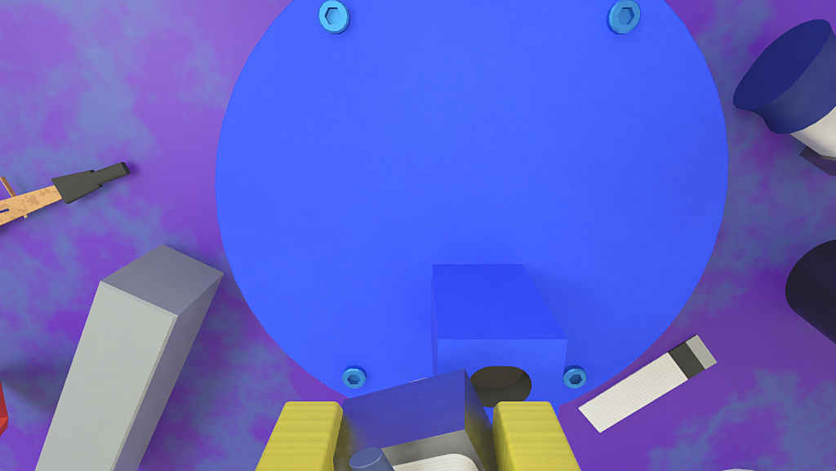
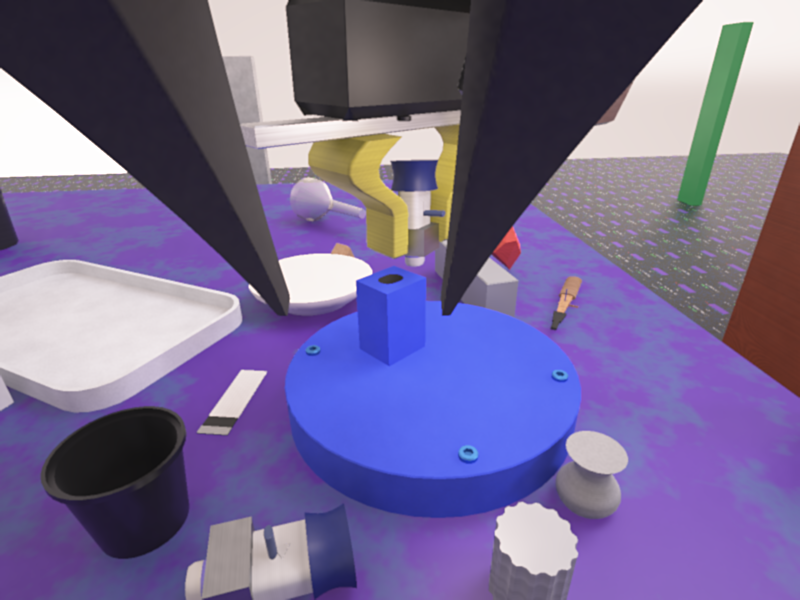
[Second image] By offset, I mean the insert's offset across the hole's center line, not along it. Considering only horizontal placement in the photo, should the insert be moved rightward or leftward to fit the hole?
It should be moved leftward.

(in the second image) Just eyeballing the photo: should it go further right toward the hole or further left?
It should go further left.

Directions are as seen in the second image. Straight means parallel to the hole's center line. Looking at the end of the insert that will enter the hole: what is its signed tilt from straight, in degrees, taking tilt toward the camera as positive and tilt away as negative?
8°

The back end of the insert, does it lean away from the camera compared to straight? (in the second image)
Yes

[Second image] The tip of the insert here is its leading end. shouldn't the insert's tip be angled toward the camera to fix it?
no

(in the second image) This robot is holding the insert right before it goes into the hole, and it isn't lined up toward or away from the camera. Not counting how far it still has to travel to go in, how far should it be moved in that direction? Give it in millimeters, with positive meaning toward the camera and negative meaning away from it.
+8.4 mm

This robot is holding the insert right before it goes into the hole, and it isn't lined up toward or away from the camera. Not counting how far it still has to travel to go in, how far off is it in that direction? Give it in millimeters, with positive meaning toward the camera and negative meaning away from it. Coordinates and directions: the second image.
-8.4 mm

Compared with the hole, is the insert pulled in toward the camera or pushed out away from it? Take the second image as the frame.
Pushed out
